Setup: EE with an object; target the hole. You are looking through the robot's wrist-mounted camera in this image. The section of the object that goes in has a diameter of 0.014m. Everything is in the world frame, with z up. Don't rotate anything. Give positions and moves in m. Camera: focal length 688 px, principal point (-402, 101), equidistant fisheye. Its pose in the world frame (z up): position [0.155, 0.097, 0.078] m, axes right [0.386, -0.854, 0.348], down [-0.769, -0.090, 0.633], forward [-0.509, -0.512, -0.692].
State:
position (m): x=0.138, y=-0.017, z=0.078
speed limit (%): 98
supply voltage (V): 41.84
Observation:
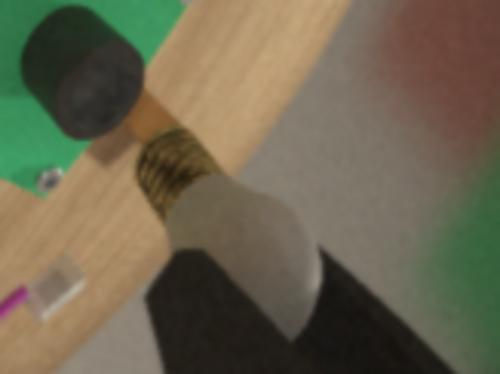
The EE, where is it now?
x=0.138, y=-0.017, z=0.078
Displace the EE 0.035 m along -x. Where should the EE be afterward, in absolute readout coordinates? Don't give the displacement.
x=0.103, y=-0.017, z=0.078
